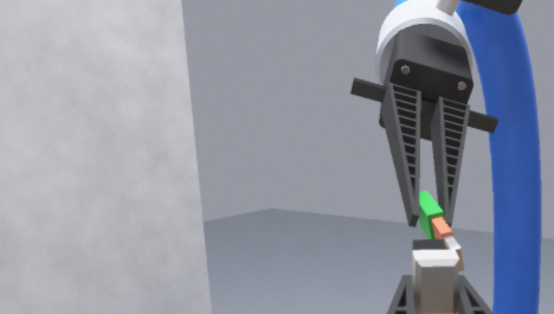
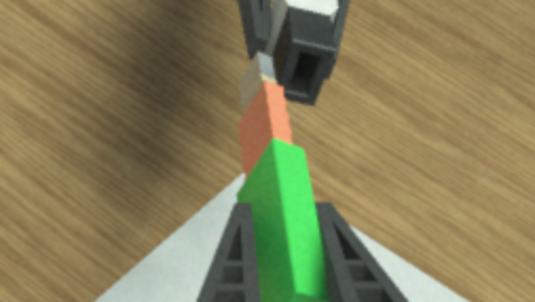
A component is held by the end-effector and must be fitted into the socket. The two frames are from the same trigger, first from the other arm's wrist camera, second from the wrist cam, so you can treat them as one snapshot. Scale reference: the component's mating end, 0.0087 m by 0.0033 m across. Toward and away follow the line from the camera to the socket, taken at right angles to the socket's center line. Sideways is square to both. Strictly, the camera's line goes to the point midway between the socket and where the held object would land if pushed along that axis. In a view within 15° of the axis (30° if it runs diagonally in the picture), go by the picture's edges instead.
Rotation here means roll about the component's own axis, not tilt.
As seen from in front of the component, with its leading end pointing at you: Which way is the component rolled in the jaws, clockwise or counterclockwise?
counterclockwise

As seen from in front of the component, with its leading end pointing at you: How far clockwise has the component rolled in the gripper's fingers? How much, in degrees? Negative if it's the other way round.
-27.3

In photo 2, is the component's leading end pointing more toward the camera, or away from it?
away
